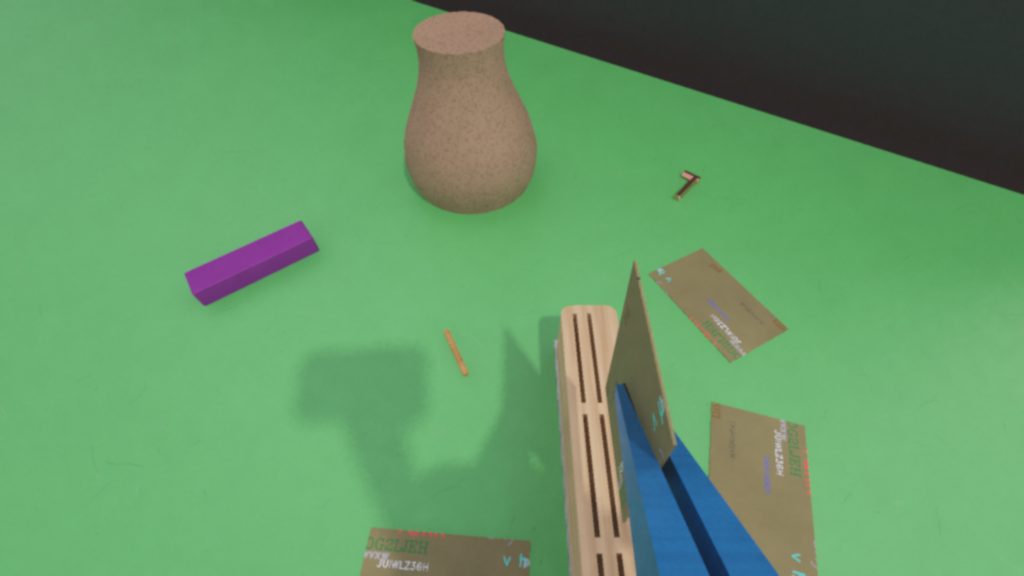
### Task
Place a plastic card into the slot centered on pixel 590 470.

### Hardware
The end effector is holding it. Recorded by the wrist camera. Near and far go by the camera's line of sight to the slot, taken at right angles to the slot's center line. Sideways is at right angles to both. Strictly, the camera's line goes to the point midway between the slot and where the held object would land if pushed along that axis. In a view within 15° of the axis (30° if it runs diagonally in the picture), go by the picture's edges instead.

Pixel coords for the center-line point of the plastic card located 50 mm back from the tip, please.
(631, 397)
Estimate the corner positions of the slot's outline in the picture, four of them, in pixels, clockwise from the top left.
(582, 414), (587, 414), (600, 537), (594, 537)
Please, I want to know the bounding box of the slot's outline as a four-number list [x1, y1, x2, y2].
[582, 414, 600, 537]
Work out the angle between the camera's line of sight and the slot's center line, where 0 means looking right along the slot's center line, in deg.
16°
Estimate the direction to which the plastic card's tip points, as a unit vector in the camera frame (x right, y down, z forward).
[0.07, 0.62, 0.79]
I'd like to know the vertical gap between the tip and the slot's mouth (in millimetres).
36.3 mm
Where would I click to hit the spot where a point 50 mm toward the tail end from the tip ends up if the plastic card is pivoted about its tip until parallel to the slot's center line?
(641, 402)
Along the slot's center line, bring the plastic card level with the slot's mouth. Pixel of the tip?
(601, 472)
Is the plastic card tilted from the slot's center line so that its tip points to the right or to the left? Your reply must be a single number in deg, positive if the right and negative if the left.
3
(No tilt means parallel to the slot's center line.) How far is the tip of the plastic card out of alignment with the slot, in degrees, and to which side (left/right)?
3 degrees, right
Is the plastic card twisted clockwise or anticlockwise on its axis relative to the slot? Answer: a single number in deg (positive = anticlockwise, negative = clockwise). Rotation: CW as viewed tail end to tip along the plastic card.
-1
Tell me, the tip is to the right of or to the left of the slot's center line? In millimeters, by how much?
Right, 4.4 mm
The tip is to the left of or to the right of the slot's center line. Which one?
Right
